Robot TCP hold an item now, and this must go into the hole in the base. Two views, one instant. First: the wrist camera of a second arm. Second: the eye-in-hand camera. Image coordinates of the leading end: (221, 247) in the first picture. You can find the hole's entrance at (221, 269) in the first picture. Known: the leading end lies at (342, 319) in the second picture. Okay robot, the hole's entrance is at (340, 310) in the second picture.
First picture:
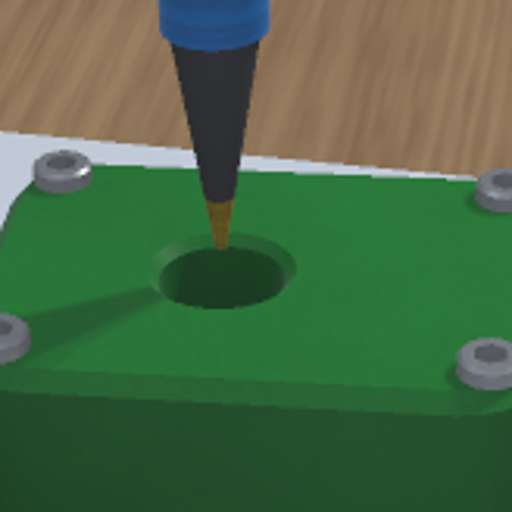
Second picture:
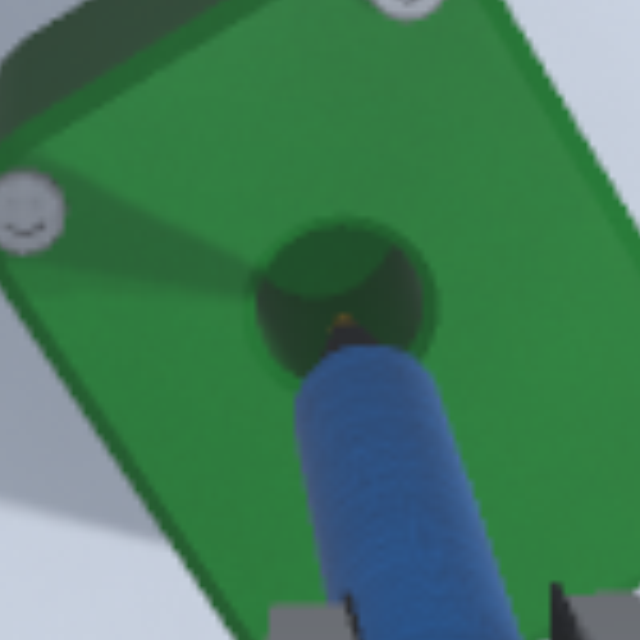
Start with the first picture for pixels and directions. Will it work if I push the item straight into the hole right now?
Yes. It's lined up and straight, so guide it straight in.

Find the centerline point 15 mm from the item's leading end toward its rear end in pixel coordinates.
(217, 113)

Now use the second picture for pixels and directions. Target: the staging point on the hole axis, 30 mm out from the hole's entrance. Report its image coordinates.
(371, 430)

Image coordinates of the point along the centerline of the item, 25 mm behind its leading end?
(368, 419)

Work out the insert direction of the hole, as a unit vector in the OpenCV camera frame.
[-0.01, -0.33, 0.94]

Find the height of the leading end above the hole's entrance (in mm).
2.7 mm

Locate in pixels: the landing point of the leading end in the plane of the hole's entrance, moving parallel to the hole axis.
(340, 310)

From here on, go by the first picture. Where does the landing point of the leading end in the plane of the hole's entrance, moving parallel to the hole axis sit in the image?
(221, 269)
